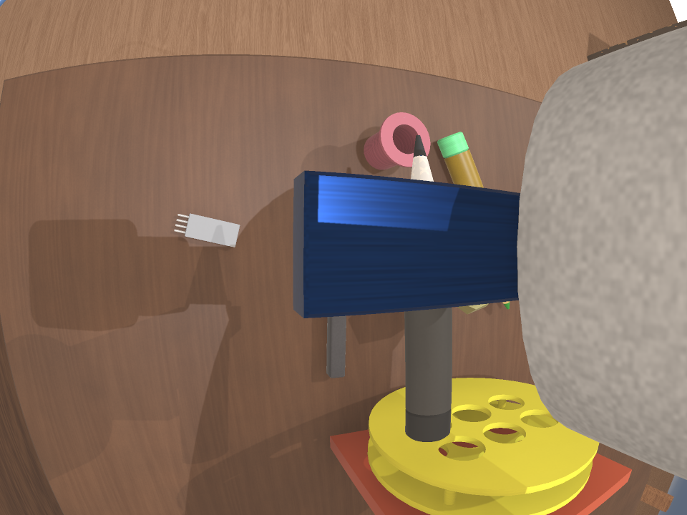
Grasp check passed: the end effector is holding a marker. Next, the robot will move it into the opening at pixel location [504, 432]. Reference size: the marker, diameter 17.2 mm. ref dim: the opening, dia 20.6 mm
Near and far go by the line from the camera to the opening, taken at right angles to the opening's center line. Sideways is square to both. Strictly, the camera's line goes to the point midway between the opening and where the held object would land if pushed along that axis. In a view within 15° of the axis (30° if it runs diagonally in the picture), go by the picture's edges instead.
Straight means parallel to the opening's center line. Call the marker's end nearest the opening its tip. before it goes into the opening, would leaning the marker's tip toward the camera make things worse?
yes
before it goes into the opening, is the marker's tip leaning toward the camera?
yes
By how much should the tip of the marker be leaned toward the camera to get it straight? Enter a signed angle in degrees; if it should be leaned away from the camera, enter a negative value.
-4°
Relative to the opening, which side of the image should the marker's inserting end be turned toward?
Left
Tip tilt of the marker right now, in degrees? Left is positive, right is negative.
-4°
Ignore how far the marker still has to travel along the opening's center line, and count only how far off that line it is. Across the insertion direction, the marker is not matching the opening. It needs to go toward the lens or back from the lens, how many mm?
Back from the lens, 30.8 mm.
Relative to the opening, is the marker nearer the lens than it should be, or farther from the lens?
Nearer
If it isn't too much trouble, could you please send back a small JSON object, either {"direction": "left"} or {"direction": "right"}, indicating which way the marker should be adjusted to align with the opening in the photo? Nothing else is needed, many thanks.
{"direction": "right"}
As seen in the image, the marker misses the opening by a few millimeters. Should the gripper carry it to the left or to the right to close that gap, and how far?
To the right, 32.1 mm
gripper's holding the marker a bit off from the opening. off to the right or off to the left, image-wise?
to the left
